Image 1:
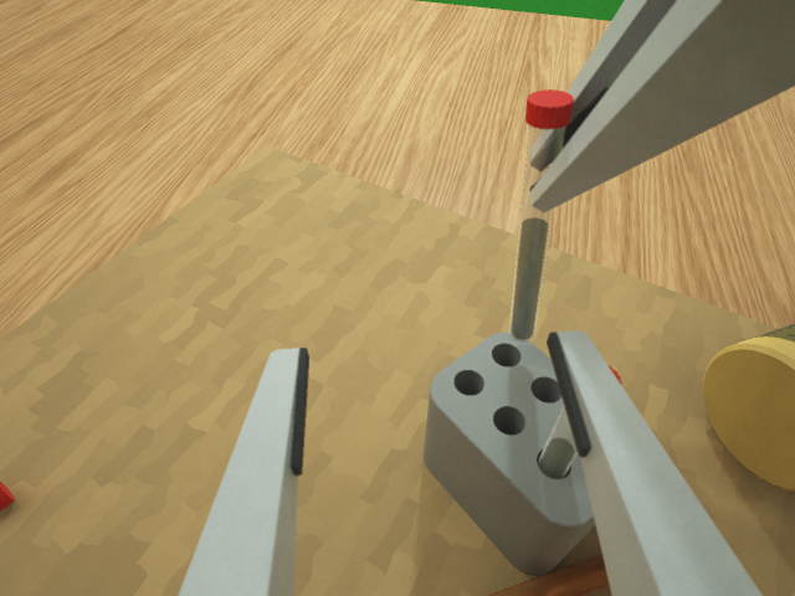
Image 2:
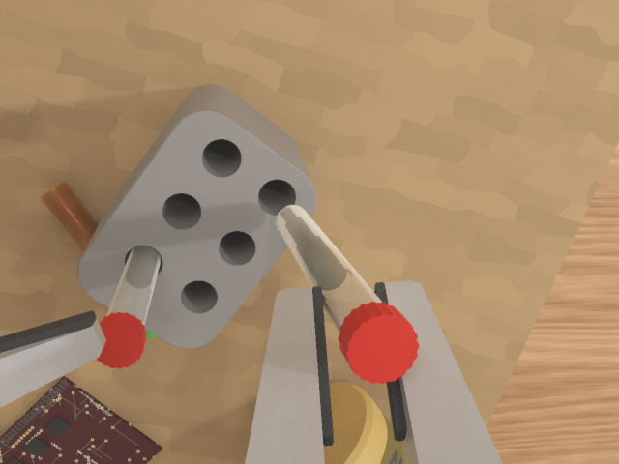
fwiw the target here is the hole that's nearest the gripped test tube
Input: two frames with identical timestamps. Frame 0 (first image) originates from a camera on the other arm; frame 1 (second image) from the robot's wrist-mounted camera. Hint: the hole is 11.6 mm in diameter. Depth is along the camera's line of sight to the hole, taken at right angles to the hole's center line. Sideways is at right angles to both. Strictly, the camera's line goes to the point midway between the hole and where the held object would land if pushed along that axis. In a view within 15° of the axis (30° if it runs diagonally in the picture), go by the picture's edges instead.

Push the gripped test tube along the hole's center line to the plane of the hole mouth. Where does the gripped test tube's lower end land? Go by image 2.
(289, 209)
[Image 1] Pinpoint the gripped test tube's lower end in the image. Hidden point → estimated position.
(521, 334)
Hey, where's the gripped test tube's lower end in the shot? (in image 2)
(291, 220)
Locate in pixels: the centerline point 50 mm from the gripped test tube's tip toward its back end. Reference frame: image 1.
(534, 226)
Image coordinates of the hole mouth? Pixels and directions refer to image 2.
(277, 197)
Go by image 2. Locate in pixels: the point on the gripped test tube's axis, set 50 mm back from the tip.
(328, 272)
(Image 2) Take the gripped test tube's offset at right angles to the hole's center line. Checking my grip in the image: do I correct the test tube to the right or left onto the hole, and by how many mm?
Left, 2.7 mm
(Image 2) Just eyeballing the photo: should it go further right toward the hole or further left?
It should go further left.
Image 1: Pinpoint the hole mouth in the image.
(506, 354)
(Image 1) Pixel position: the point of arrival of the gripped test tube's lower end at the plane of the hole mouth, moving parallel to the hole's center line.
(517, 349)
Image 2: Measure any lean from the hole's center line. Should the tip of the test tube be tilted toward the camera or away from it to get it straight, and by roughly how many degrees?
Toward the camera, 4.9°
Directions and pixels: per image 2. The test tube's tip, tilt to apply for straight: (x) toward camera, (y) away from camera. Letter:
x
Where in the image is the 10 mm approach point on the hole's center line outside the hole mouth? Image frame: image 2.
(279, 208)
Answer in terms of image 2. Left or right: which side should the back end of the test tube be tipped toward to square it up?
Left
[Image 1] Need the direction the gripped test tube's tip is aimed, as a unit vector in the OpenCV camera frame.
[0.07, 0.74, 0.67]
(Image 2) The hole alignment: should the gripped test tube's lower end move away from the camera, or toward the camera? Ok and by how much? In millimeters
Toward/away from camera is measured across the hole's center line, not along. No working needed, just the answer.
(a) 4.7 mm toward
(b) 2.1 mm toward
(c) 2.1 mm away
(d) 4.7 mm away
a
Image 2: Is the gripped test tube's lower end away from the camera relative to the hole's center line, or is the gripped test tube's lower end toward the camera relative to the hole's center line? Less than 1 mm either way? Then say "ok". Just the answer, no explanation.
away
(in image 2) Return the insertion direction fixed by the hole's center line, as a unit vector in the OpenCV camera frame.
[-0.11, -0.35, 0.93]
